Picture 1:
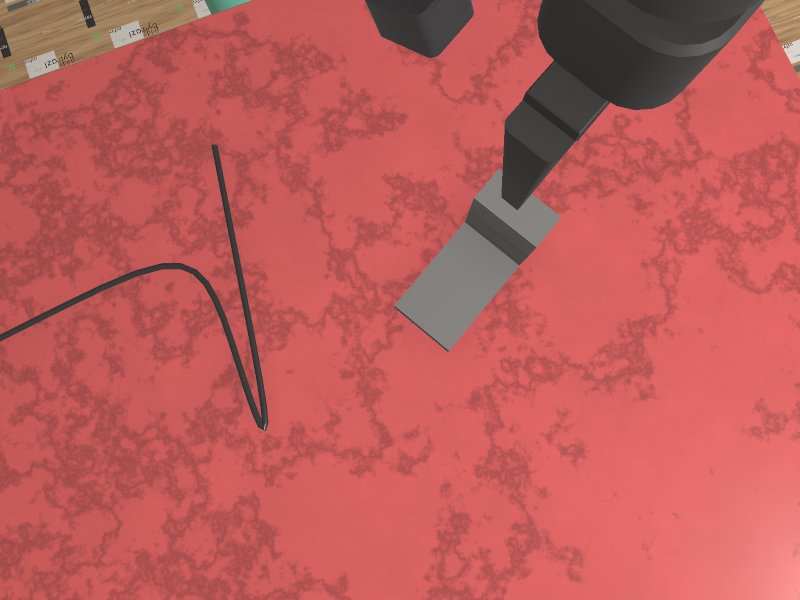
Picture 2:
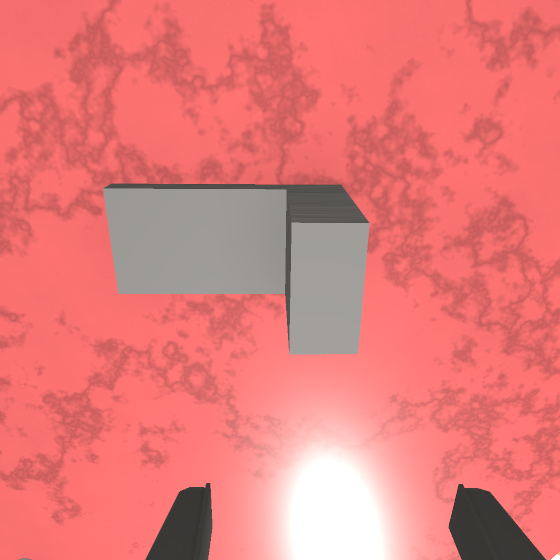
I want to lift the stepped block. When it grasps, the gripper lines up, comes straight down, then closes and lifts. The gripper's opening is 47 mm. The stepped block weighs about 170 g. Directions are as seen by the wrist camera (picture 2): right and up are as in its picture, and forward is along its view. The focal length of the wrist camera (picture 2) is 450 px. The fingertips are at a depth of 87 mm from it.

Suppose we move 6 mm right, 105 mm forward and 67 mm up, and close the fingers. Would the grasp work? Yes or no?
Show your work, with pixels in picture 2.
Open fingertips: [264, 224] and [373, 226]
Their height above the table: 49 mm
Way in: clear.
The fingers overlap it by 24 mm from their tips.
Width at the pads: 28 mm
Once gripped, the pads press on it head-on.
Weight: about 170 g
Center of mass: [273, 252], 29 mm horizontally from the middle of where it's gripped
The pads can hold that.
Answer: Yes

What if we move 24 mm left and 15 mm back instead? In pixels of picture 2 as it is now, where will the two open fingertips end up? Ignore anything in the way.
[46, 552] and [339, 552]

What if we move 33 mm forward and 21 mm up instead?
[230, 364] and [405, 365]

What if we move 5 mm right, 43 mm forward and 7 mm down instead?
[252, 453] and [414, 454]

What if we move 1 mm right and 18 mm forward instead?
[226, 464] and [426, 465]

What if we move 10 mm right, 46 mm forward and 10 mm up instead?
[269, 393] and [427, 395]
